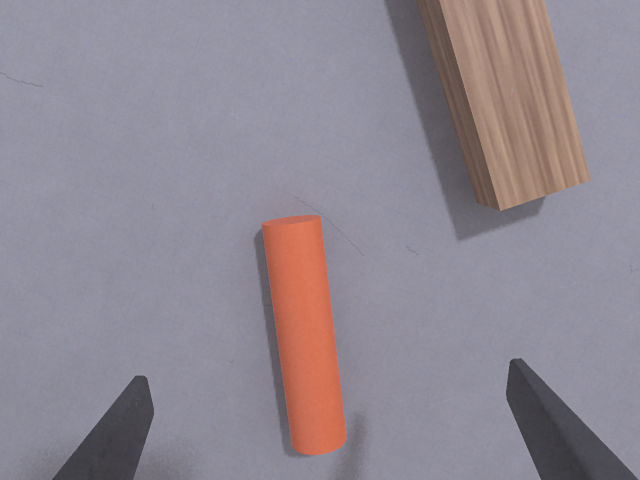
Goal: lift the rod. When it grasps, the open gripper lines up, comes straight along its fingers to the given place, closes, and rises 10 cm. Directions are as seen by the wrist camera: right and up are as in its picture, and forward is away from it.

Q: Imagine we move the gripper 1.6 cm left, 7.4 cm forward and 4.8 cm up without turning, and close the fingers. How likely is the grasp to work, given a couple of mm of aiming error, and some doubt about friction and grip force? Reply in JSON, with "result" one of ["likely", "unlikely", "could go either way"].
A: {"result": "unlikely"}

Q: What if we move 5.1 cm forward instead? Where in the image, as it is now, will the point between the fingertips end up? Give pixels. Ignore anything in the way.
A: (326, 343)

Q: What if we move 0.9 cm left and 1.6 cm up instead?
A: (291, 317)
